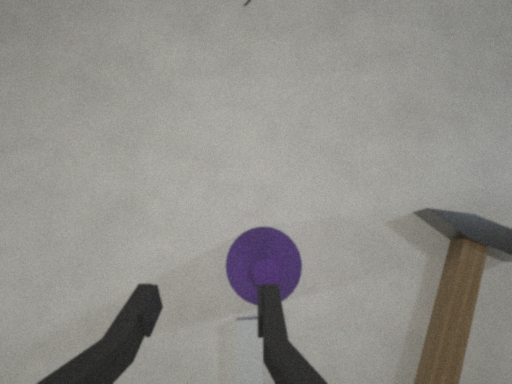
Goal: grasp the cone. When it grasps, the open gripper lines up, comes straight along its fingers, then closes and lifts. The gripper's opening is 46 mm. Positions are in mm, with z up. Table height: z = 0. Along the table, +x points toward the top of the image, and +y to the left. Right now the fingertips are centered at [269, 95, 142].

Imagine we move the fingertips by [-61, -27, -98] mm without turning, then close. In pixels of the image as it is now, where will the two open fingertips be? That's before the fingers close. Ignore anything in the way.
[235, 359] and [293, 360]

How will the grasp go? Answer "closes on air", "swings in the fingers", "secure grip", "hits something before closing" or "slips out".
closes on air

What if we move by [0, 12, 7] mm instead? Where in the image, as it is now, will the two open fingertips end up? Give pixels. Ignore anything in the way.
[127, 297] and [229, 297]

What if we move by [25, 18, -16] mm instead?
[144, 243] and [225, 243]

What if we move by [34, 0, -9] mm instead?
[173, 225] and [257, 224]

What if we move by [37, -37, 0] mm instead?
[240, 218] and [331, 218]
